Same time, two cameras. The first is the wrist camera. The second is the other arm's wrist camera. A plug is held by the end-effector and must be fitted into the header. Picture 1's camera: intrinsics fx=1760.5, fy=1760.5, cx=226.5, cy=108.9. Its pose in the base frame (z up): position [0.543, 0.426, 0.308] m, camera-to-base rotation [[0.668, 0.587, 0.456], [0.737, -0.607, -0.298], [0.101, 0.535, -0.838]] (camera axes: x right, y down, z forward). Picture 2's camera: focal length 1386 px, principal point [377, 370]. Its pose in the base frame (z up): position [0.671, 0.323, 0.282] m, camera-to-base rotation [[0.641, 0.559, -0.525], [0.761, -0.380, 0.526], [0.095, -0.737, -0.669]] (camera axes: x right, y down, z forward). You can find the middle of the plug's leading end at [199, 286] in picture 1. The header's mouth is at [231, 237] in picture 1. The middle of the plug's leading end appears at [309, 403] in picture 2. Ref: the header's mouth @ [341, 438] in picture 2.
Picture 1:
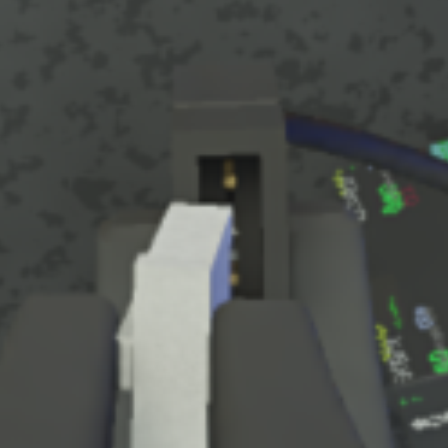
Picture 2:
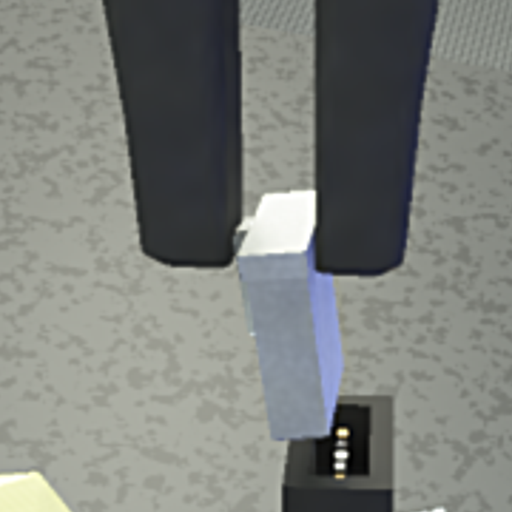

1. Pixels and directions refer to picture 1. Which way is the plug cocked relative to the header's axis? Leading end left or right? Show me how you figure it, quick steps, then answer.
Leading end at [199, 286]
10 mm back along its center line: [181, 337]
If it were straight, that would be at [200, 336]
The difference has a component of 18.8 px left
At about 14.33 px/mm, that's 18.8 / 14.33 = 1.3 mm
Its back end leans asin(1.3 / 10) = 7° that way, so its leading end points right
So: right
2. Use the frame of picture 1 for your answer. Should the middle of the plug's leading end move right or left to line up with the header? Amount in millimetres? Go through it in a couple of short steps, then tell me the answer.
Leading end at [199, 286], header at [231, 237]
Gap along the axis ≈ 4.3 mm
Pushed straight in, it lands at [199, 267]
Its miss has a component of 33.6 px left
Scale that way ≈ 12.91 px/mm
Offset = 33.6 / 12.91 = 2.6 mm
So: 2.6 mm right
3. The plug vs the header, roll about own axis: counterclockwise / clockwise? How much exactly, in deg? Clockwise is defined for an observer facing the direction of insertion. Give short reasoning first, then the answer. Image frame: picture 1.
Across its leading end, its midline runs from [170, 284] to [229, 288]
Matched to the header, that would run from [170, 286] to [229, 287]
So it's rolled about 3° clockwise
So: 3 degrees clockwise
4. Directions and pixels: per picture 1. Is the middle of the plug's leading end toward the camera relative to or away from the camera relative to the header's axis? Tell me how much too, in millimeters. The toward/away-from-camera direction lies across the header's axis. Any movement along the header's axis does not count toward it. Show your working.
Picture 1: leading end at [199, 286], header at [231, 237]
Picture 2: leading end at [309, 403], header at [341, 438]
Let g be the gap along the axis, d the offset away from picture 1's camera, and s the offset to the right in picture 1
s ≈ -2.6 mm
In picture 1 it looks 3.5 mm out along the axis: 0.32 g + 0.95 d + 0.03 s = 3.5
In picture 2 it looks 2.8 mm out along the axis: 0.89 g - 0.45 d - 0.01 s = 2.8
Solving: g = 4.3 mm, d = 2.3 mm
So: 2.3 mm away
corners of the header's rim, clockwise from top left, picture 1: [197, 155], [260, 153], [265, 317], [203, 319]
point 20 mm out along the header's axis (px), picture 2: [345, 209]
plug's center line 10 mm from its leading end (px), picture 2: [293, 288]
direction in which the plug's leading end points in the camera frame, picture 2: [0.11, 0.91, 0.41]
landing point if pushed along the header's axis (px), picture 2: [309, 450]
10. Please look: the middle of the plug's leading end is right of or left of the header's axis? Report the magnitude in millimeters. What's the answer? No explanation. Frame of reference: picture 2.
2.7 mm left
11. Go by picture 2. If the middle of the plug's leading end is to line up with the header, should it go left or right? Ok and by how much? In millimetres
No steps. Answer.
2.7 mm right
